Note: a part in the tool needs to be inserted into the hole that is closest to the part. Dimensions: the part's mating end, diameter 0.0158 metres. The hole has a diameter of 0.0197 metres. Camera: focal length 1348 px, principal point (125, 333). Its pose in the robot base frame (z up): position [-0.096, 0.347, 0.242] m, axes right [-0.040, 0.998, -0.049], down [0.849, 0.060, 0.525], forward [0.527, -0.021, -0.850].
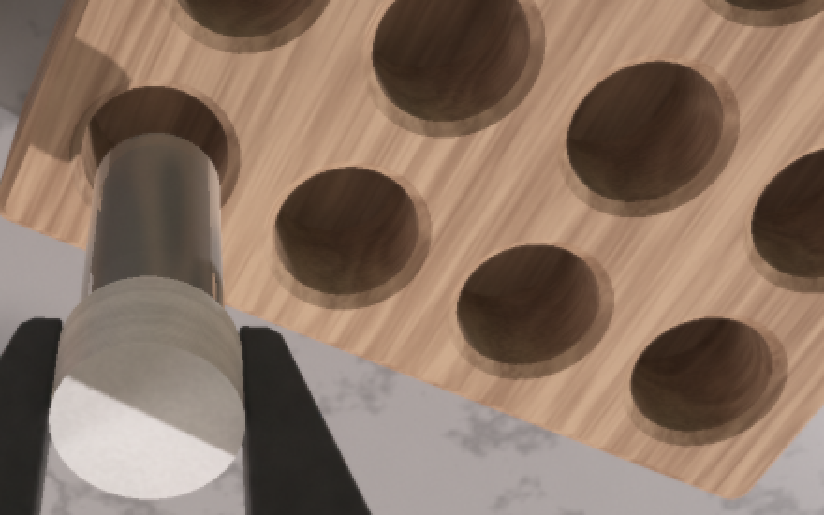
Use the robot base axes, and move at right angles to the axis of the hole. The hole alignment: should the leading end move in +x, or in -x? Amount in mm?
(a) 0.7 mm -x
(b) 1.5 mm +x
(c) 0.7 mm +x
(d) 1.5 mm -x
c
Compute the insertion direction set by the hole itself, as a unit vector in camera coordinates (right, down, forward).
[0.05, -0.53, 0.85]
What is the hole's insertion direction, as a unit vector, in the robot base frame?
[0.00, 0.00, -1.00]
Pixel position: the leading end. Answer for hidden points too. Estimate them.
(156, 186)
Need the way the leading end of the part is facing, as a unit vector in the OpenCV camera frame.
[0.04, -0.56, 0.82]
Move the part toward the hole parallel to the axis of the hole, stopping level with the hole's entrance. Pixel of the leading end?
(158, 155)
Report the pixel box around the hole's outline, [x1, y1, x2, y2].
[80, 90, 228, 226]
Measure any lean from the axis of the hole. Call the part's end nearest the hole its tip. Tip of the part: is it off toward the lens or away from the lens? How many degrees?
Toward the lens, 3°
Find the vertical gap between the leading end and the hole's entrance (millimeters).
9.4 mm
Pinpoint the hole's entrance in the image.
(154, 160)
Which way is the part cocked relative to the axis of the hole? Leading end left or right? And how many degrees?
Left, 1°
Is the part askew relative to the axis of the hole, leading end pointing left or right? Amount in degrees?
Left, 1°
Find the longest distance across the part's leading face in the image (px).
113 px
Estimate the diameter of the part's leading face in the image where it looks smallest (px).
99 px
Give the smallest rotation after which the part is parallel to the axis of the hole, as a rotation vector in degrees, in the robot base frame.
[1, -3, 0]
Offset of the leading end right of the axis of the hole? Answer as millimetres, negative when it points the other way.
0.5
